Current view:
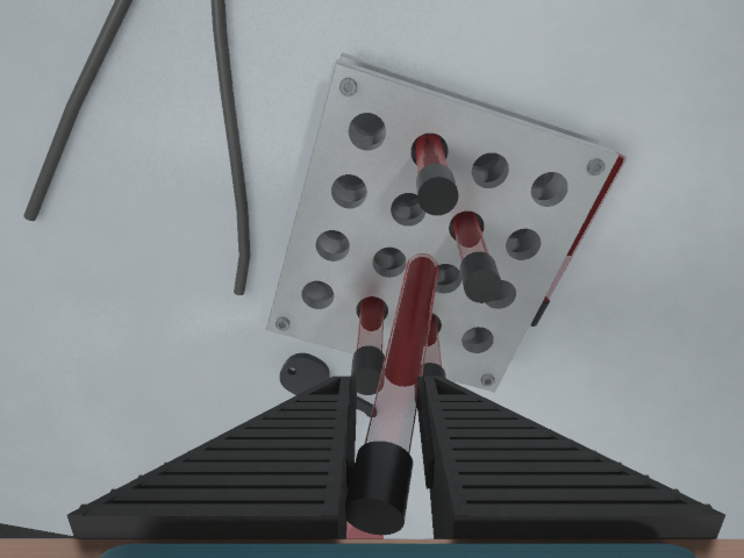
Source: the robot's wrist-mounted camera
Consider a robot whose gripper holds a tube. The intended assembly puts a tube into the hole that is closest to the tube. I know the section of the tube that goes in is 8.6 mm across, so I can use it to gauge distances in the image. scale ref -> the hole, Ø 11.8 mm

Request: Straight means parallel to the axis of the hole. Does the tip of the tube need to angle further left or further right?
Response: Further left
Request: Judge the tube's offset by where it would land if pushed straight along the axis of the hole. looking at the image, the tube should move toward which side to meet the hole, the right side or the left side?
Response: the left side
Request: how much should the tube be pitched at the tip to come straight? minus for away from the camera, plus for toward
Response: -7°
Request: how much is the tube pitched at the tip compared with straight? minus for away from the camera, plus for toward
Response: +7°
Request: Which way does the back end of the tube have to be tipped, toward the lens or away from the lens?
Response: Toward the lens
